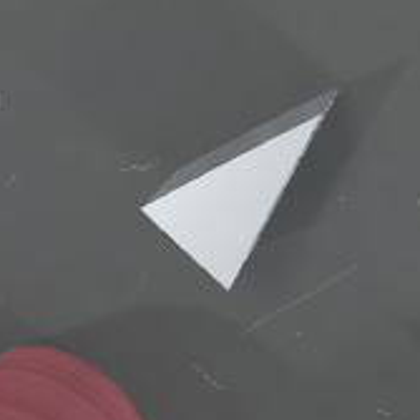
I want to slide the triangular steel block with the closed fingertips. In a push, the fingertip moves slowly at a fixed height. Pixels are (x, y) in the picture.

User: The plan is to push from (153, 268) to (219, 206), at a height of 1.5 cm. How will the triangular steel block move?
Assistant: It slides along with almost no turn.
